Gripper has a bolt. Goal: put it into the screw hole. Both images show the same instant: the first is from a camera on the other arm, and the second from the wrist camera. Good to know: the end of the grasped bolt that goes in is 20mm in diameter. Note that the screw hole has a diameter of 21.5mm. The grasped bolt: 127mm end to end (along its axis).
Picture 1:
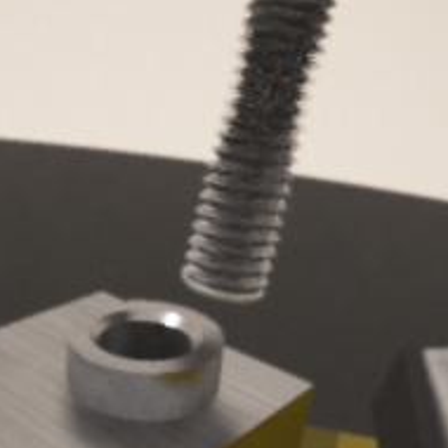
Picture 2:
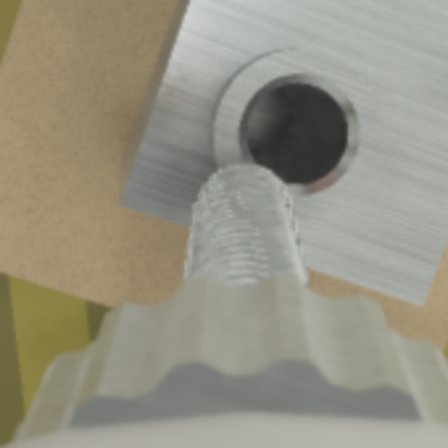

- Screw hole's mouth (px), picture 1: (145, 333)
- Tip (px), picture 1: (221, 287)
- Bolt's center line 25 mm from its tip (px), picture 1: (247, 183)
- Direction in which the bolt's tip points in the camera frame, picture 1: [-0.21, 0.92, 0.34]
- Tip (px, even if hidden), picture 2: (243, 209)
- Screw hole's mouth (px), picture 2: (299, 135)
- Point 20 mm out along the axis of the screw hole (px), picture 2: (317, 143)
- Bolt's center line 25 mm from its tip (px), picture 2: (244, 247)
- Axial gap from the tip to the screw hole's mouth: 0.0088 m
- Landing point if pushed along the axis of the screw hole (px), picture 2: (239, 203)
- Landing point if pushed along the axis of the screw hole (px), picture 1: (218, 321)

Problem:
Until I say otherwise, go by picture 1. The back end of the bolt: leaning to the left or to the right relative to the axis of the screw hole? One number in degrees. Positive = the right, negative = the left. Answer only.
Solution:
+8.1

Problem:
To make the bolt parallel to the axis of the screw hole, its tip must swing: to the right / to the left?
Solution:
Right

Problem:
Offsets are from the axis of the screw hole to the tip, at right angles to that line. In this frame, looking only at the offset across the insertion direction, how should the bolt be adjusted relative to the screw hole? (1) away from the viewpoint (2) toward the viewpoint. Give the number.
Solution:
2

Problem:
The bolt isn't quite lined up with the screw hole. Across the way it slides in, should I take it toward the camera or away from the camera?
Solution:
toward

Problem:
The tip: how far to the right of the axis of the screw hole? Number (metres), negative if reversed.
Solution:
+0.0164

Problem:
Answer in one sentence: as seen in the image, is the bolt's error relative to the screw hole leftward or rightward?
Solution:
Its error is rightward.

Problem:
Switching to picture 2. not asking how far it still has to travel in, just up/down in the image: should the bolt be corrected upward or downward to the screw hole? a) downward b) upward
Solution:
b

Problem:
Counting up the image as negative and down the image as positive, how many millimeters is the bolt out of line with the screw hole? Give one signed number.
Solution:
+14.2 mm
